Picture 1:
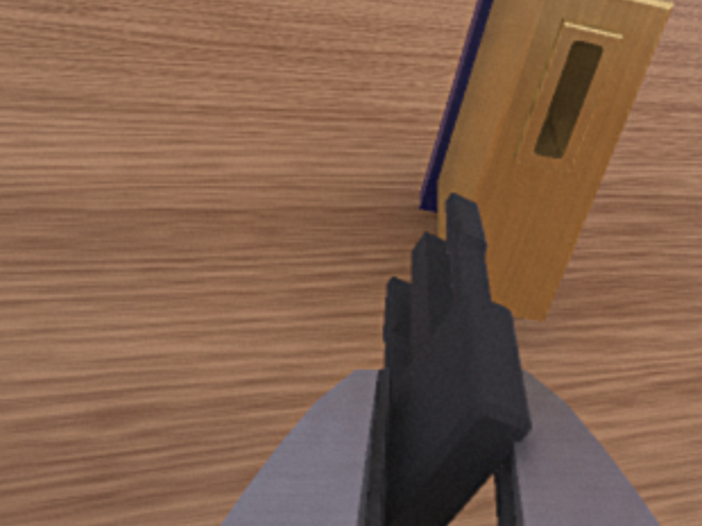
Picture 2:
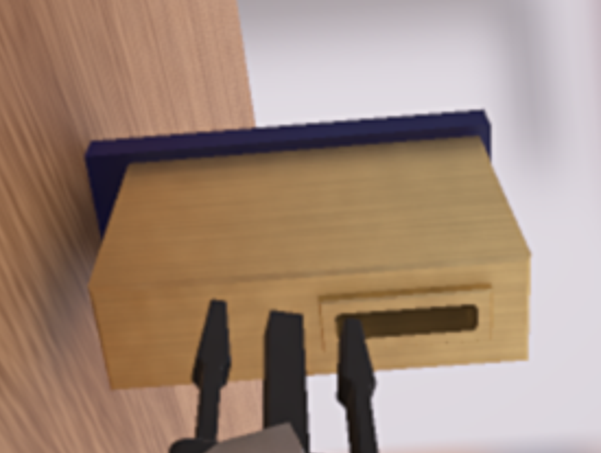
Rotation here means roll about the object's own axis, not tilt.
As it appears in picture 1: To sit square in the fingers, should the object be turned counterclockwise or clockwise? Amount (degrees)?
31° counterclockwise

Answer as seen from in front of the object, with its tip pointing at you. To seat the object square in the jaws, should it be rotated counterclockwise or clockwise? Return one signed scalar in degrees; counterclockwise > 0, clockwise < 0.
-31
